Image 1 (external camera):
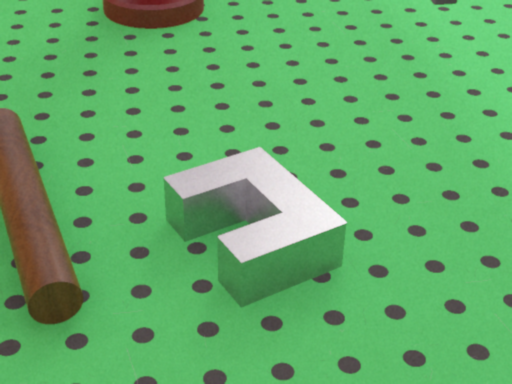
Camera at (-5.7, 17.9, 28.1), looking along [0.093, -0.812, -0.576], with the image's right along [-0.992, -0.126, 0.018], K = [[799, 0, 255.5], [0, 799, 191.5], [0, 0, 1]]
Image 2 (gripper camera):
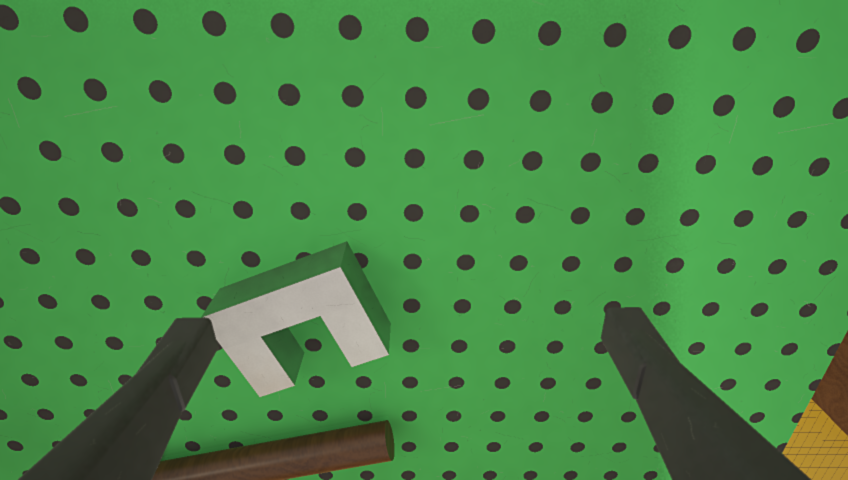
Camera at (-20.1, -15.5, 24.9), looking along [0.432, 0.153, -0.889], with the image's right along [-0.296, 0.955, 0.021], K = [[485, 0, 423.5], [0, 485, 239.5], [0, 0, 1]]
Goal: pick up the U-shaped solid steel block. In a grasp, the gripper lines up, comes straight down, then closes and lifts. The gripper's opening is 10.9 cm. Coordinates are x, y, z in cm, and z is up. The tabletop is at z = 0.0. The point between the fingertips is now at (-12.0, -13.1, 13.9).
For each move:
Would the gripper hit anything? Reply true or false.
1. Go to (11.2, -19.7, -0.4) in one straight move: true
